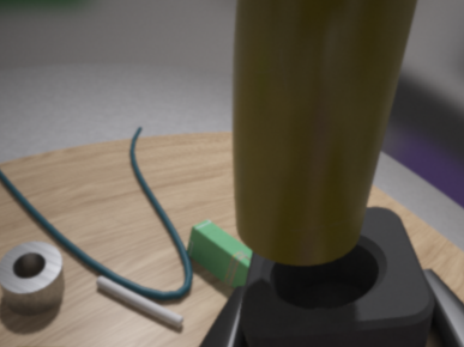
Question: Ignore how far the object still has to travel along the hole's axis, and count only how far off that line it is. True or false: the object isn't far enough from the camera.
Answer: True
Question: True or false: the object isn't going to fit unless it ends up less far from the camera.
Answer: False
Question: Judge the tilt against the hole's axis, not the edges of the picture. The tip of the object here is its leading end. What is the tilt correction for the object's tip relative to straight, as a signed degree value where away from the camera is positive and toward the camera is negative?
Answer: -8°
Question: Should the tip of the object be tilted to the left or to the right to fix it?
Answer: The tip should be tilted to the right.
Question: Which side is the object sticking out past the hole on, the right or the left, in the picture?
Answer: left
